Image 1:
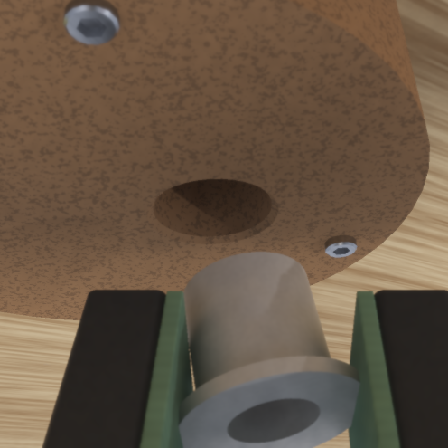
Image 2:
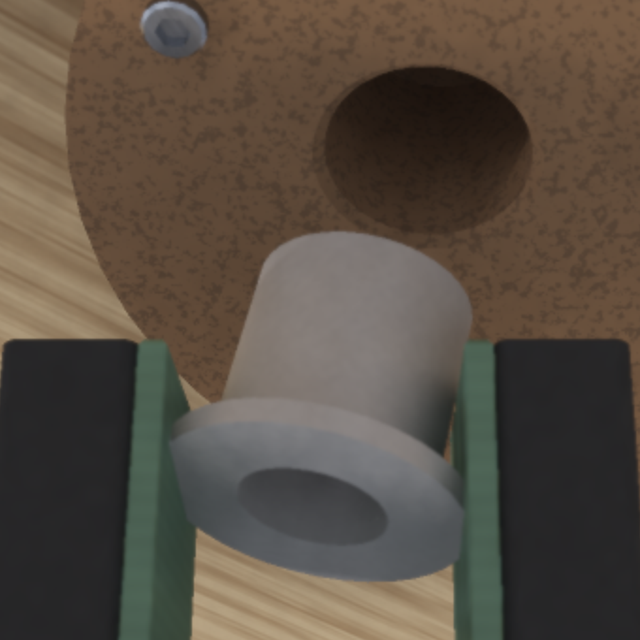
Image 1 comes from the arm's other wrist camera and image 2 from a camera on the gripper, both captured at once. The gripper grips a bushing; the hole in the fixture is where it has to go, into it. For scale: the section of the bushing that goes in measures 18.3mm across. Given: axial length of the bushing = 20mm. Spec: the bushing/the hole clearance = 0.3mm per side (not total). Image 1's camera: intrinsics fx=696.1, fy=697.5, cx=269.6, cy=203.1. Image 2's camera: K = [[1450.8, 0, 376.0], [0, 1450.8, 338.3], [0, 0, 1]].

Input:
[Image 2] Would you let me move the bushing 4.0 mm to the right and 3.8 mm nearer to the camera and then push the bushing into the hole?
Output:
No. Swing the bushing's tail end 6 degrees to the right and 11 degrees nearer to the camera, pivoting on its leading end. Then make that move, and push it straight in.
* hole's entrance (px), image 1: (213, 214)
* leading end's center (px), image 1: (245, 291)
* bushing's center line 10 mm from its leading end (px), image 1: (258, 352)
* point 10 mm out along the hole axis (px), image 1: (215, 271)
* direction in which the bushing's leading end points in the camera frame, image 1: [-0.20, -0.74, 0.65]
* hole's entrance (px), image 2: (427, 161)
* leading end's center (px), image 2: (365, 301)
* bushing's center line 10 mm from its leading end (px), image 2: (340, 399)
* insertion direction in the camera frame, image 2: [0.08, -0.70, 0.71]
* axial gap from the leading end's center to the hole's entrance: 15.1 mm
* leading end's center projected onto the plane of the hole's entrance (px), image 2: (379, 188)
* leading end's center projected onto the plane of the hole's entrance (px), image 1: (239, 201)
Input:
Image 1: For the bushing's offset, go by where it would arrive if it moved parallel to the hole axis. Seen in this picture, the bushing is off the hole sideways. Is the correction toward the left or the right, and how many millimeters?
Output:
Toward the left, 4.2 mm
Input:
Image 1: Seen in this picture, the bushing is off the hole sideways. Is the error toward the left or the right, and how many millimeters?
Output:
Toward the right, 4.2 mm
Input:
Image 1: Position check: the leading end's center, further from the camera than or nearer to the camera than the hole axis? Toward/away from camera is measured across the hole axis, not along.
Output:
nearer
